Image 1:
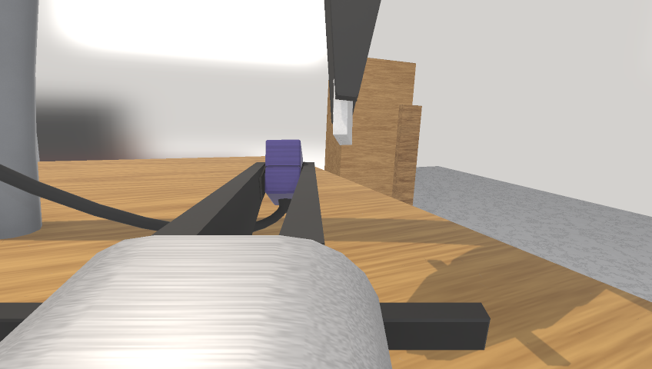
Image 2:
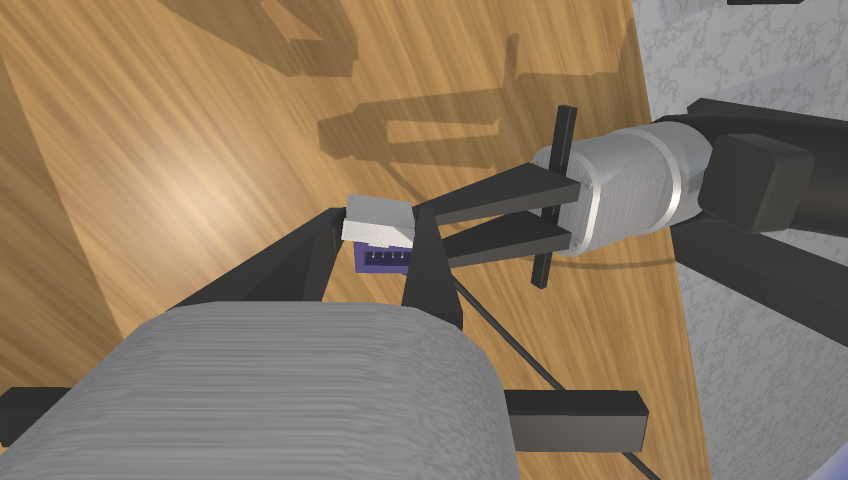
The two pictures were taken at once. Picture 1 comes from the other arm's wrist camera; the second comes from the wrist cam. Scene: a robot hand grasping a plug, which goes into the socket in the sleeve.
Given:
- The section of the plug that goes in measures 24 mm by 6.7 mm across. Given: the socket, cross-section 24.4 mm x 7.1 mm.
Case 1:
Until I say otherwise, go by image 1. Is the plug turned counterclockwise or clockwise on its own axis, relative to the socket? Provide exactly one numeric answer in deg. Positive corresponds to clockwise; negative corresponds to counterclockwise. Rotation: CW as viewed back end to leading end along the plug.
11
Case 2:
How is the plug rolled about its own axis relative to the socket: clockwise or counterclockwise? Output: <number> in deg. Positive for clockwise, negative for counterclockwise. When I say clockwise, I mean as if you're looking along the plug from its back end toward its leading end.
11
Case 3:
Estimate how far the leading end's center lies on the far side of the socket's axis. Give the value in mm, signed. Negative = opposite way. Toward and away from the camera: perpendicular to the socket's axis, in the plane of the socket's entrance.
4
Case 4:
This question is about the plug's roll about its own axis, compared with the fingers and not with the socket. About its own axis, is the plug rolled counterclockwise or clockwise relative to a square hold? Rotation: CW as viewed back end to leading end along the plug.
Clockwise
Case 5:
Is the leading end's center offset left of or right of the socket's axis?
Right
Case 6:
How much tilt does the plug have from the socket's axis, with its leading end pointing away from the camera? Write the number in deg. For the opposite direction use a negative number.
7
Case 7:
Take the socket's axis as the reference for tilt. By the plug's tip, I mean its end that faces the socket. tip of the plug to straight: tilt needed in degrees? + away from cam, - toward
-7°
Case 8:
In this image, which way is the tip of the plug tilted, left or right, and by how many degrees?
Left, 3 degrees
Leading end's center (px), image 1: (342, 140)
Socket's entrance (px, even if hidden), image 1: (286, 150)
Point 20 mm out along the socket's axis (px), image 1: (286, 112)
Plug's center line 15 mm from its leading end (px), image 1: (343, 111)
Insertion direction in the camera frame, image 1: [0.02, 0.97, -0.23]
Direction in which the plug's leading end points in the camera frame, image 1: [-0.03, 0.99, -0.12]
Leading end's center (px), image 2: (378, 205)
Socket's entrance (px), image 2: (392, 258)
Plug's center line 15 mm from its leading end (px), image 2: (379, 220)
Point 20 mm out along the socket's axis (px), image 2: (388, 284)
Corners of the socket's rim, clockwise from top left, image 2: (363, 251), (420, 251), (420, 266), (364, 265)
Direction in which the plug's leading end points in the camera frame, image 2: [-0.12, -0.42, 0.90]
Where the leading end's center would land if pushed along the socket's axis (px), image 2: (379, 198)
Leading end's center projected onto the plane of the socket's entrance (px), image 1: (343, 152)
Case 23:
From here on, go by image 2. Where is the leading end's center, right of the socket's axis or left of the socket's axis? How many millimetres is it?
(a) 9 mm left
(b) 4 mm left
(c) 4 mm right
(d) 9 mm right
a
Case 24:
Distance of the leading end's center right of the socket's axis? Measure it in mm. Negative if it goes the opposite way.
-9
